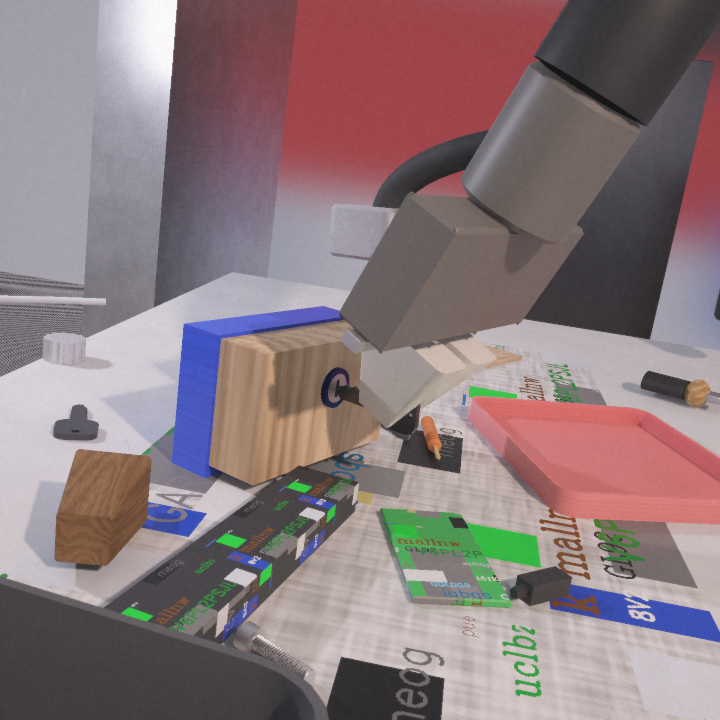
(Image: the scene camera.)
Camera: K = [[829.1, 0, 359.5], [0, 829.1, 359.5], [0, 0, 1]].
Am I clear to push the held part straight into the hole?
No. Twist the held part 6° clockwise, as seen from its rear end. Then guide it straight in.

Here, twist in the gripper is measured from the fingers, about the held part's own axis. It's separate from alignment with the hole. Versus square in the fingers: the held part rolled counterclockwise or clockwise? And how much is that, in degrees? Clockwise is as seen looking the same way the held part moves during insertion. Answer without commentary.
counterclockwise, 7°

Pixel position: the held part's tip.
x=337, y=388

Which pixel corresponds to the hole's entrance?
x=337, y=388

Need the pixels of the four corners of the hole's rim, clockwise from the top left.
x=336, y=379, x=339, y=379, x=337, y=396, x=334, y=397

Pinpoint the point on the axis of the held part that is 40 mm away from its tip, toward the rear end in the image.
x=405, y=411

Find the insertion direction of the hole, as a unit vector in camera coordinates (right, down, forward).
[-0.81, -0.26, 0.53]

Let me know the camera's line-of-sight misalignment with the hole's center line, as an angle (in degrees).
57°

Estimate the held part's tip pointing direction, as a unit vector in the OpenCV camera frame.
[-0.80, -0.26, 0.54]

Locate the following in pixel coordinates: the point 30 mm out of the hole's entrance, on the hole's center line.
x=387, y=405

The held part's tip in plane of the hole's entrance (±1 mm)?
yes

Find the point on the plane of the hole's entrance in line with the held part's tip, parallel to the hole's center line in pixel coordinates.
x=337, y=388

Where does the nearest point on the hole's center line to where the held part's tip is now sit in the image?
x=337, y=388

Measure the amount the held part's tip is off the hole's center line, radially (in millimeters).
0.0 mm
